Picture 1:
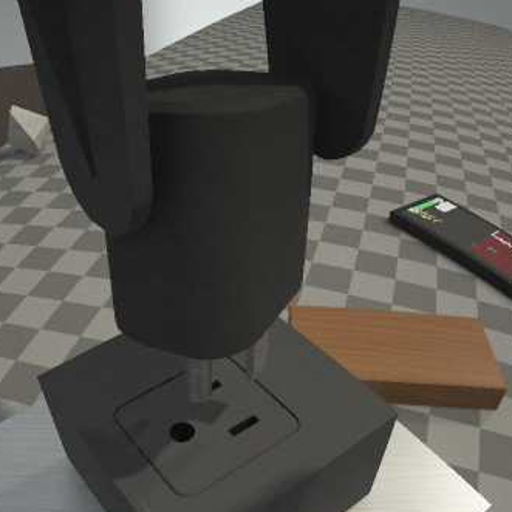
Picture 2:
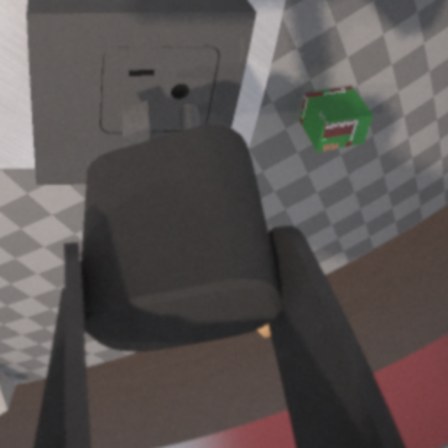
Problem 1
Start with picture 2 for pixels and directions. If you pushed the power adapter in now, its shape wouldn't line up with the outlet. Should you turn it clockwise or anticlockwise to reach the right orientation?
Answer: Turn it clockwise.

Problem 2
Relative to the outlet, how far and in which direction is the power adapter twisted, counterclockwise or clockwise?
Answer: It's twisted 26.1° counterclockwise.

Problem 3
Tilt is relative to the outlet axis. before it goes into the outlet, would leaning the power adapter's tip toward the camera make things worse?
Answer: yes

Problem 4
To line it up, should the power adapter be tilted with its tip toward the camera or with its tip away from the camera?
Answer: Tilt it 2.5° with its tip away from the camera.

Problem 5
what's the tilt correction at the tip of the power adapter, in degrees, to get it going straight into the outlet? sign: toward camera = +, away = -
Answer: -2.5°

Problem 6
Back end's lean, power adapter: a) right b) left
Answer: b

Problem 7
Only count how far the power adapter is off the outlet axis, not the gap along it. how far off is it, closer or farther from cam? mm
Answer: closer, 2.4 mm

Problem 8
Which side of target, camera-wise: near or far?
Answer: Near.
